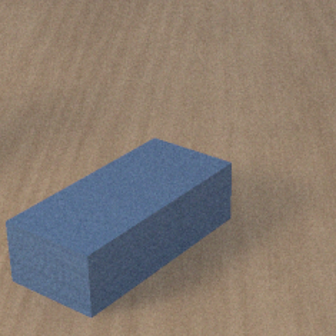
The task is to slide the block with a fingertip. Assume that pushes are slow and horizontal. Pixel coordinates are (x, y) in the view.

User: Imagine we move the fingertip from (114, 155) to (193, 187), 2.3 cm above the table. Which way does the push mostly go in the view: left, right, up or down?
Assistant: right

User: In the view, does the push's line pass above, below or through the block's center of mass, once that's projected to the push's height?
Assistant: Above it

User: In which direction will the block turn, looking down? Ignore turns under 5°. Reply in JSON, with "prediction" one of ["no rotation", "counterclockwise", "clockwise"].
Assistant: {"prediction": "clockwise"}
